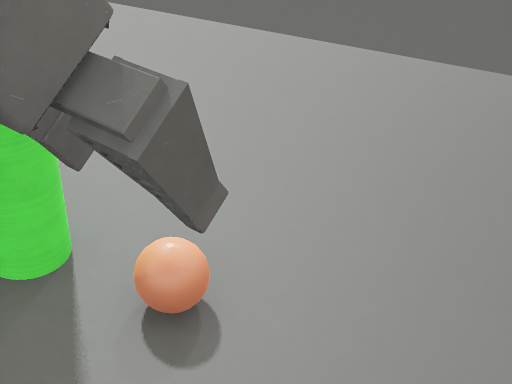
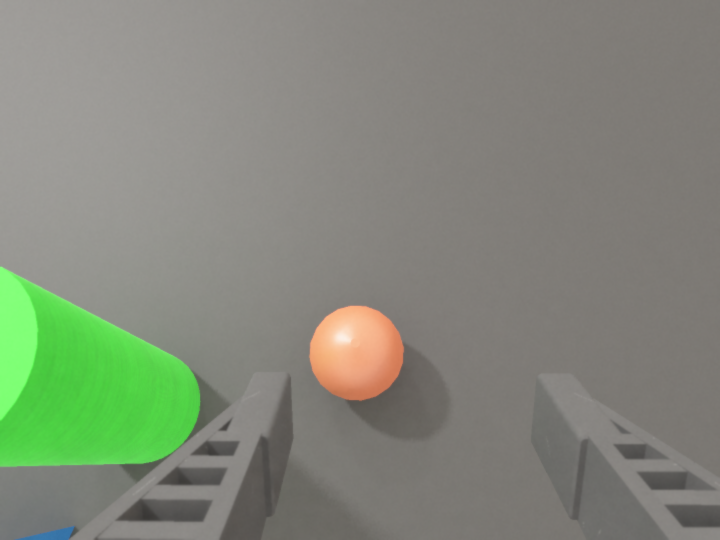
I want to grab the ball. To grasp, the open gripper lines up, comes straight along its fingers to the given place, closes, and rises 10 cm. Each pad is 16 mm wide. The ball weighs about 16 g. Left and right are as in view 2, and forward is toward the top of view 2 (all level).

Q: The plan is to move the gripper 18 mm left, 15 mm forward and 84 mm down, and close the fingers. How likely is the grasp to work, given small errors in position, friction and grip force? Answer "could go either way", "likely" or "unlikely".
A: could go either way

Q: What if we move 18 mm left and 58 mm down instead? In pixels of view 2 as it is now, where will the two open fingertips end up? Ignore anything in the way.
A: (263, 422) and (430, 423)

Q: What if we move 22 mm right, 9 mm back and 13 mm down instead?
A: (383, 445) and (608, 447)

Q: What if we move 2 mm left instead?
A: (283, 406) and (523, 408)
